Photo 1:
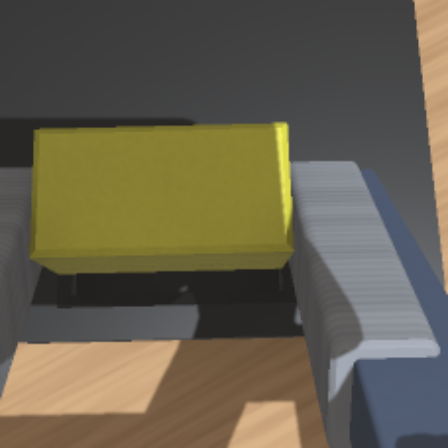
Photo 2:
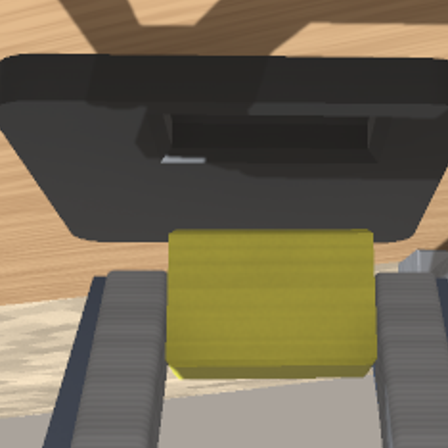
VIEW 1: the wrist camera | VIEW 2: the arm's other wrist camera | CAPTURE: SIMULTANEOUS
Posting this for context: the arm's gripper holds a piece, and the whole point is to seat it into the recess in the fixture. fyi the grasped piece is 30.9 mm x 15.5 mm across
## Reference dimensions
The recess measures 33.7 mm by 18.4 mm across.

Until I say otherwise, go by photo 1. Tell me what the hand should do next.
It's lined up and straight, so slide it straight in.
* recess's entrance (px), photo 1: [175, 234]
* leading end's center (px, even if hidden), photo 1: [169, 216]
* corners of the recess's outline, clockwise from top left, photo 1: [72, 180], [277, 175], [283, 289], [69, 295]
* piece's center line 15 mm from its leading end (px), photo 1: [163, 196]
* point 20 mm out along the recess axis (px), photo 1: [170, 212]
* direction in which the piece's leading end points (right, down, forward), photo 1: [0.01, 0.30, 0.95]
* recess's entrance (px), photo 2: [270, 140]
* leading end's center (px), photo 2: [271, 241]
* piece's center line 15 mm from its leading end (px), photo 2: [271, 335]
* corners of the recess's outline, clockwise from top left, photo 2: [160, 119], [378, 121], [368, 159], [171, 158]
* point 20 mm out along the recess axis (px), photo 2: [269, 260]
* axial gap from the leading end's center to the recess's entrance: 16.9 mm
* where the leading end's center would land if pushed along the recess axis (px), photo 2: [271, 140]
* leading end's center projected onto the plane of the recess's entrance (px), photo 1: [174, 234]
